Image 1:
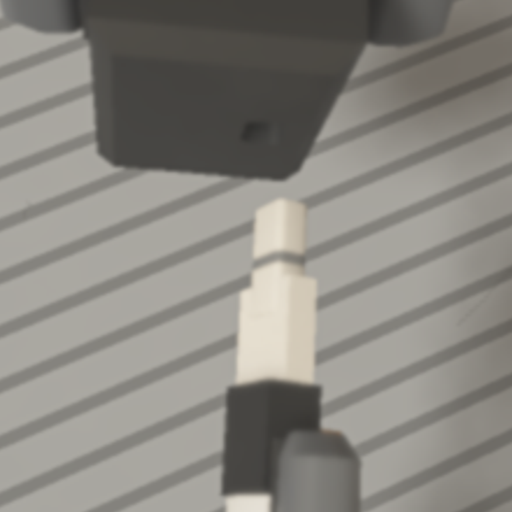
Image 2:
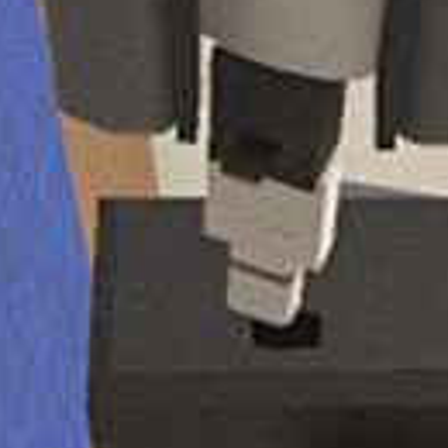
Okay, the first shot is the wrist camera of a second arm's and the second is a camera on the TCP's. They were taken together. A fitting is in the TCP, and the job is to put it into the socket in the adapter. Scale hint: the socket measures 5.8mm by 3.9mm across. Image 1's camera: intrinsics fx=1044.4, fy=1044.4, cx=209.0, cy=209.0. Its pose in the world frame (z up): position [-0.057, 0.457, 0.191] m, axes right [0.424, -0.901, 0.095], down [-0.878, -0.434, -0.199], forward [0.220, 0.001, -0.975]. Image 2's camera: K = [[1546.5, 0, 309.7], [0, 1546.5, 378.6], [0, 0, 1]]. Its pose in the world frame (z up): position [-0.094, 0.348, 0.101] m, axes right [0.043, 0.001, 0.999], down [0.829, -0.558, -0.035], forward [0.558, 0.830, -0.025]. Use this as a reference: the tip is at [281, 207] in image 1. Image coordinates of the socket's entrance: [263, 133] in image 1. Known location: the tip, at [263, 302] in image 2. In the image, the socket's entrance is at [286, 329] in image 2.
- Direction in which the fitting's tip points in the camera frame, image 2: [-0.07, 0.58, 0.82]
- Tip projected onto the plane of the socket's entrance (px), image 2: [262, 353]
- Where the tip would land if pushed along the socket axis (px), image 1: [284, 142]
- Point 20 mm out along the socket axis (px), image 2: [293, 162]
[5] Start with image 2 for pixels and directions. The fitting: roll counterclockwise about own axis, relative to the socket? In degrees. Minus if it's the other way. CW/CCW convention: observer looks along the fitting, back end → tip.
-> -23
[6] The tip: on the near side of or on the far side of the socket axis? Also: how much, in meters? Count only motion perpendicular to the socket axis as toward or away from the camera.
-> 0.0024 m to the near side
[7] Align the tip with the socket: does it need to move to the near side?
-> No
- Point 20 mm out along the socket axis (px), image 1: [251, 341]
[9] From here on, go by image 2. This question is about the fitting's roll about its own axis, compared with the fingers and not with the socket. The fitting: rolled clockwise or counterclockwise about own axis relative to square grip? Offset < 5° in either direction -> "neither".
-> Clockwise
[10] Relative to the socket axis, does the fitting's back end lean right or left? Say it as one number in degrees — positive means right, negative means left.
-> 2
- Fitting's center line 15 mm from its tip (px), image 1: [274, 363]
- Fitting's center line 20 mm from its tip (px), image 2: [276, 120]
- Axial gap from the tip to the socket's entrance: 0.0067 m
